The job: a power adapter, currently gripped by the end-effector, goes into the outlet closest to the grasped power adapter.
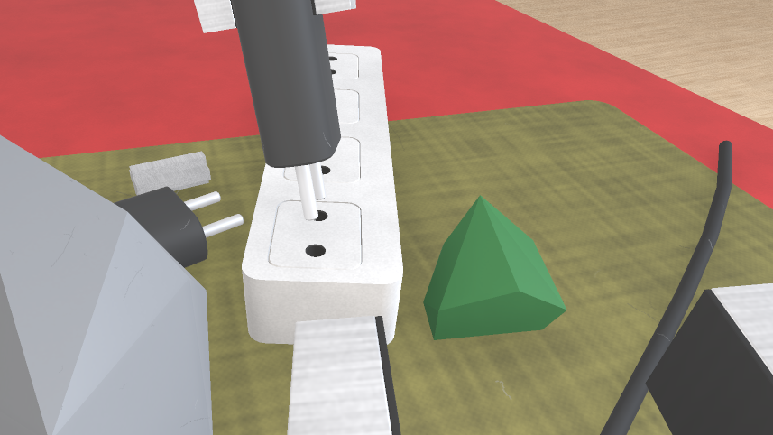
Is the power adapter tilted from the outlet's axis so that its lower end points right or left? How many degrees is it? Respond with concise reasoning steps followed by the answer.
Lower end at [316, 208]
50 mm back along its center line: [286, 41]
If it were straight, that would be at [317, 49]
The difference has a component of 32.6 px left
At about 3.7 px/mm, that's 32.6 / 3.7 = 8.8 mm
Its tail end leans asin(8.8 / 50) = 10° that way, so its lower end points right
Answer: Right, 10°
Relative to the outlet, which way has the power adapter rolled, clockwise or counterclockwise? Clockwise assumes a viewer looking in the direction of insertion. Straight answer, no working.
Clockwise
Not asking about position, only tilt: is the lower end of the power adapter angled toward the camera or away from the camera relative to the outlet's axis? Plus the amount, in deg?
Toward, 16°
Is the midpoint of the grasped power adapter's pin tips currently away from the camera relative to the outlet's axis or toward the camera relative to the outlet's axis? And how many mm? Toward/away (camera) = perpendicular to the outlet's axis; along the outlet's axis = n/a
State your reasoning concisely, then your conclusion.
Lower end at [316, 208], outlet at [317, 232]
Gap along the axis ≈ 9.4 mm
Pushed straight in, it lands at [315, 231]
Its miss has a component of 0.7 px away from the camera
Scale that way ≈ 1.84 px/mm
Offset = 0.7 / 1.84 = 0.4 mm
Answer: Away, 0.4 mm
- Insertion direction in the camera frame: [-0.04, 0.77, 0.64]
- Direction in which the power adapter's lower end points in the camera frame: [0.15, 0.90, 0.40]
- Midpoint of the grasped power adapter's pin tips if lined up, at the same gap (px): [317, 208]
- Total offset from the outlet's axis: 0.5 mm
